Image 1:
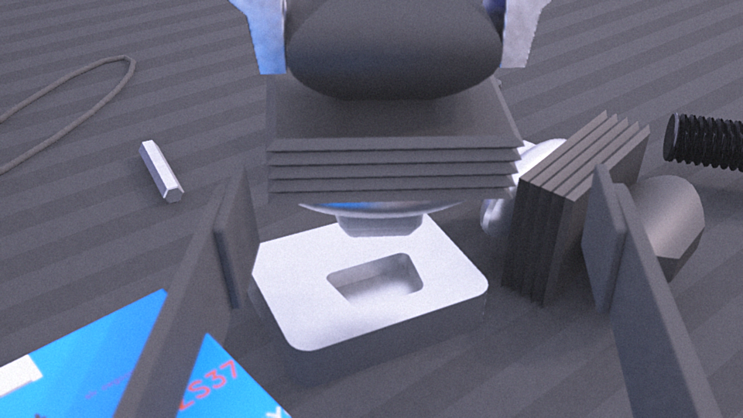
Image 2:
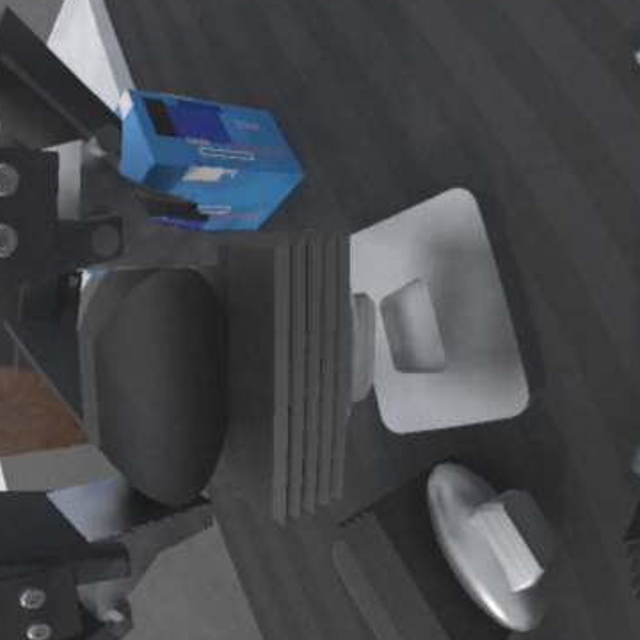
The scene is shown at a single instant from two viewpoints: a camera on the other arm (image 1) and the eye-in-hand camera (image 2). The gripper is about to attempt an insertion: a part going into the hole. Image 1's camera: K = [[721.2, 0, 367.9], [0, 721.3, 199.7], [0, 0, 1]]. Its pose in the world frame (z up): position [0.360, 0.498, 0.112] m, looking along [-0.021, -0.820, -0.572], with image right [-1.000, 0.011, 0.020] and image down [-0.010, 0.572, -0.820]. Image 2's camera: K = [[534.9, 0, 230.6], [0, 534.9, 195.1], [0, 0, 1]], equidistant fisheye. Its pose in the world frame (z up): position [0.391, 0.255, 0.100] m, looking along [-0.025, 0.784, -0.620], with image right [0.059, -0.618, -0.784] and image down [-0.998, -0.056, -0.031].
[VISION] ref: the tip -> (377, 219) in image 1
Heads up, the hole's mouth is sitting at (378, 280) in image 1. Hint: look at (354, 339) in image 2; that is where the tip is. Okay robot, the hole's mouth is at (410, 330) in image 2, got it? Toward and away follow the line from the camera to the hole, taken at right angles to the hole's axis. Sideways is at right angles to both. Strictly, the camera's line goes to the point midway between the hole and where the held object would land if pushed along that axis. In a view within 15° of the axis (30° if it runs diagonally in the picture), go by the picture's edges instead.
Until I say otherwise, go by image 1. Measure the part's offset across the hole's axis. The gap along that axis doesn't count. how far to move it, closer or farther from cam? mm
farther, 2.0 mm
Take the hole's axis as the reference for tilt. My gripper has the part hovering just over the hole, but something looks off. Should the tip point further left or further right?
Further right.
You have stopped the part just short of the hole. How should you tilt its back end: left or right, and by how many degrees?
Left, 2°
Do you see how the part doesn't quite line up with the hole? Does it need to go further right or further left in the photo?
It needs to go further right.
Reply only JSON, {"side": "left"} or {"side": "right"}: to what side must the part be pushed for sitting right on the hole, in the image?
{"side": "right"}
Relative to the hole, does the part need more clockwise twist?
No.
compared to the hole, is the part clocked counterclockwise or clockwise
clockwise
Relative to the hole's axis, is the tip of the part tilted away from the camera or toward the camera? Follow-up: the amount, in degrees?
5° away
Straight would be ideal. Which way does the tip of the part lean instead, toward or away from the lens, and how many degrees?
Away from the lens, 5°
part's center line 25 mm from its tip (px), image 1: (382, 146)
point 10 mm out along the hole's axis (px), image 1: (379, 254)
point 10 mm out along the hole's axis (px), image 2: (391, 336)
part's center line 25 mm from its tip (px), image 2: (278, 357)
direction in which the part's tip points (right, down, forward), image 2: [0.83, 0.01, 0.55]
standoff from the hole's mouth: 24.2 mm
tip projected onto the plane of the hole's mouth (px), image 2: (405, 325)
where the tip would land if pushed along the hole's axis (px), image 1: (375, 284)
